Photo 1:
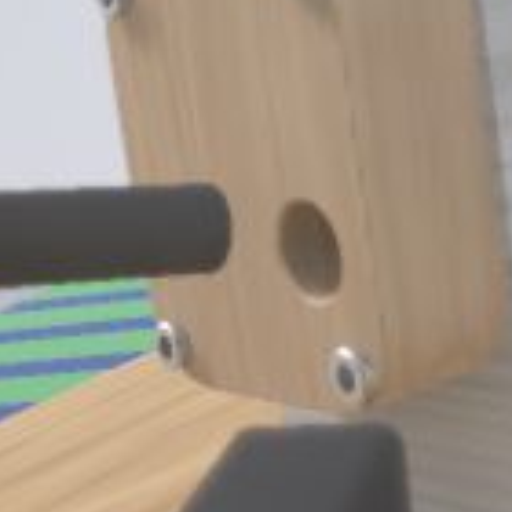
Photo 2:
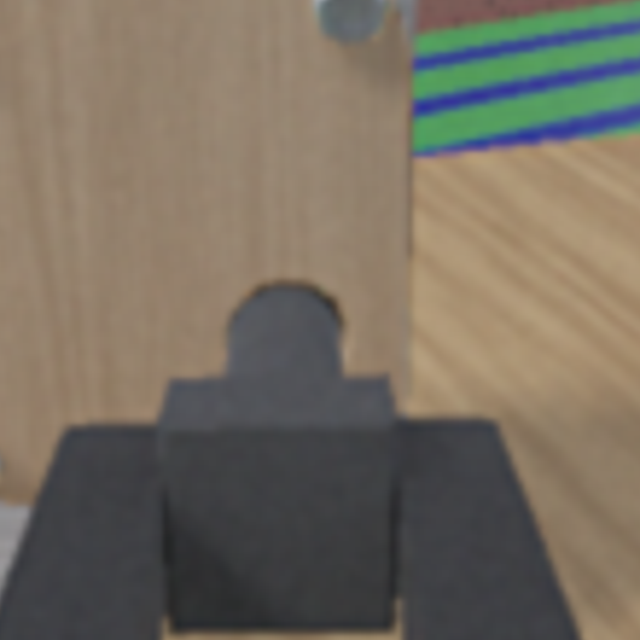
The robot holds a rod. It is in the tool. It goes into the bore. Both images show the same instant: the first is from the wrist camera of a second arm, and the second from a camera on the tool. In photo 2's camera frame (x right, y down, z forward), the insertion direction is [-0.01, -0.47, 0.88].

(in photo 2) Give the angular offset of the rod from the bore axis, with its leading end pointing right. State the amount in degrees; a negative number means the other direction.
+1
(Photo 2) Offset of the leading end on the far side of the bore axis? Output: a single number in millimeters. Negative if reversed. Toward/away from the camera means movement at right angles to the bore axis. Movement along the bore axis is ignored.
-5.5
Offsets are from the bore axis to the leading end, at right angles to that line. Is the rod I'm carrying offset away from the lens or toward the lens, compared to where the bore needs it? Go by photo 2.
It's offset toward the lens.
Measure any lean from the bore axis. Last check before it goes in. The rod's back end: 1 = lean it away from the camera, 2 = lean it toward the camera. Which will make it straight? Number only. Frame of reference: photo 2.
1
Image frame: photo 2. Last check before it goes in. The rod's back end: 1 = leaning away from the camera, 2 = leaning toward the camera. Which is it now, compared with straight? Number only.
2
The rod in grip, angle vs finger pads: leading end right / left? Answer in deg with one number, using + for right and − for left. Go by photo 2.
+1
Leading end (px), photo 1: (208, 228)
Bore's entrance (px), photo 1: (307, 252)
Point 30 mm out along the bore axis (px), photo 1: (72, 323)
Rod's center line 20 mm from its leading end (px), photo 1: (38, 237)
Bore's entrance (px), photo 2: (288, 337)
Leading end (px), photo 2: (285, 340)
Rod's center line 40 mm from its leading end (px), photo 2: (280, 510)
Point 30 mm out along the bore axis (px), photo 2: (291, 504)
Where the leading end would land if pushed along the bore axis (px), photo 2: (284, 285)
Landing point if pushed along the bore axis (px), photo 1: (298, 203)
